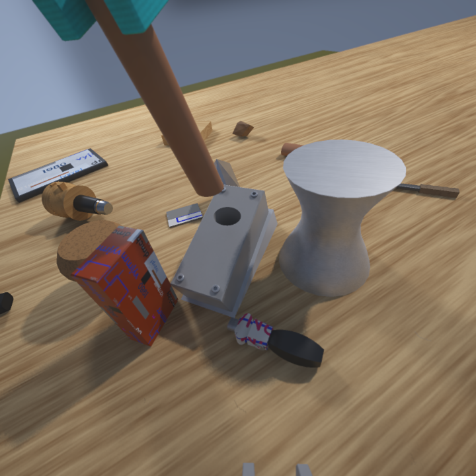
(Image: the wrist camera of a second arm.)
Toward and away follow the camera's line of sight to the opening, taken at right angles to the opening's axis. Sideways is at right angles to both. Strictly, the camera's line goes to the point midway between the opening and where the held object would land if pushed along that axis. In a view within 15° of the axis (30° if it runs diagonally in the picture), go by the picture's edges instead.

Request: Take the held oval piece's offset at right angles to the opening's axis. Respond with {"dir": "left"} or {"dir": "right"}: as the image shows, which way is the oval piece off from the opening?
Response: {"dir": "left"}
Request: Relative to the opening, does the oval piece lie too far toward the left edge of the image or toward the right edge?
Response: It lies too far toward the left edge.
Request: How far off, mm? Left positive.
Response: 3 mm
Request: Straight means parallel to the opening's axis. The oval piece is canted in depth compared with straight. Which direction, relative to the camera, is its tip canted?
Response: Toward the camera
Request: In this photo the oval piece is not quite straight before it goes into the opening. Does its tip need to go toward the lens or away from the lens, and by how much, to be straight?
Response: Away from the lens, 8°
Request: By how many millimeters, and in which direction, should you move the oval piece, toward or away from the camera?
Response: 3 mm toward the camera
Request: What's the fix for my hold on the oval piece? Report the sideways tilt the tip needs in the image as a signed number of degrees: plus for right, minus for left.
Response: -2°
